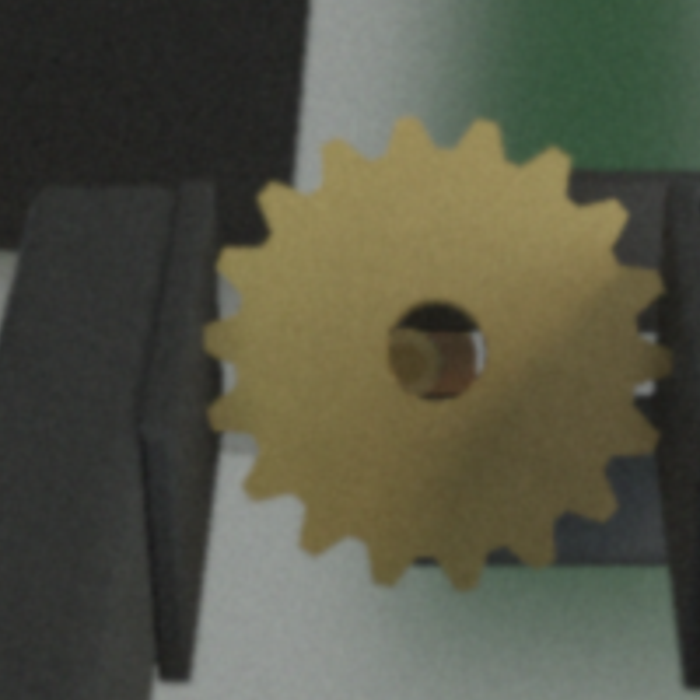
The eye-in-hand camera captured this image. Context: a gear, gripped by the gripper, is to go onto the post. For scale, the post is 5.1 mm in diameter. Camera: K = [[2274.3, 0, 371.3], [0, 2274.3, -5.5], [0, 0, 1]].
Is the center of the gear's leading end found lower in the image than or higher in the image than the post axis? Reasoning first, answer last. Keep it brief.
Leading end at (436, 351), post at (404, 364)
Gap along the axis ≈ 1.4 mm
Pushed straight on, it lands at (436, 351)
Its miss has a component of 12.5 px toward the top of the picture
Scale that way ≈ 14.06 px/mm
Offset = 12.5 / 14.06 = 0.9 mm
=> Higher
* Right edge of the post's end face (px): (425, 364)
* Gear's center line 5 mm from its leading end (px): (436, 351)
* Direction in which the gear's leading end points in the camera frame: [0.03, 0.17, 0.99]
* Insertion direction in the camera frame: [0.04, 0.16, 0.99]
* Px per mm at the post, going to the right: 13.9
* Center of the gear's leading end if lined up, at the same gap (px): (403, 364)
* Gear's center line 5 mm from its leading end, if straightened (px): (435, 351)
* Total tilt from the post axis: 1°
